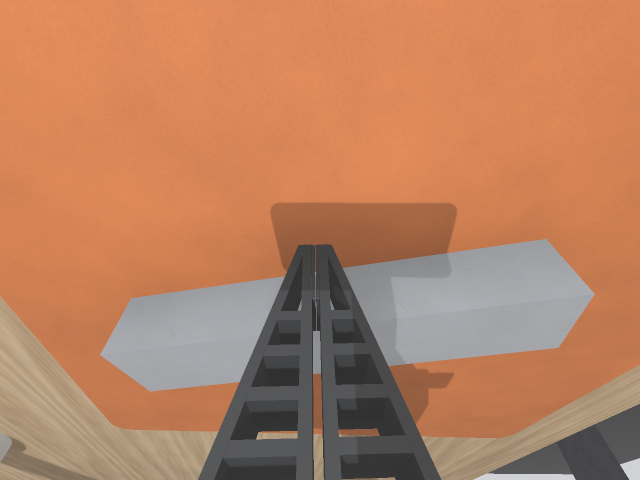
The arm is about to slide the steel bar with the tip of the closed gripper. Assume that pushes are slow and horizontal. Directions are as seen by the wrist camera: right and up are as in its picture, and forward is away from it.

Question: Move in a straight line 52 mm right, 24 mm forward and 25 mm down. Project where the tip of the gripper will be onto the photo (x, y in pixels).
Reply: (436, 315)

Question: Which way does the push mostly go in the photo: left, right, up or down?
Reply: right

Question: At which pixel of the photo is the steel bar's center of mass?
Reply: (331, 321)

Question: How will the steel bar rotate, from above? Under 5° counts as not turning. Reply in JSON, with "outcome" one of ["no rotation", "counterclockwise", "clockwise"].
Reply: {"outcome": "clockwise"}

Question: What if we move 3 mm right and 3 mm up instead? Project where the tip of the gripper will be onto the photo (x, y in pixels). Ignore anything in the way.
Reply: (322, 252)
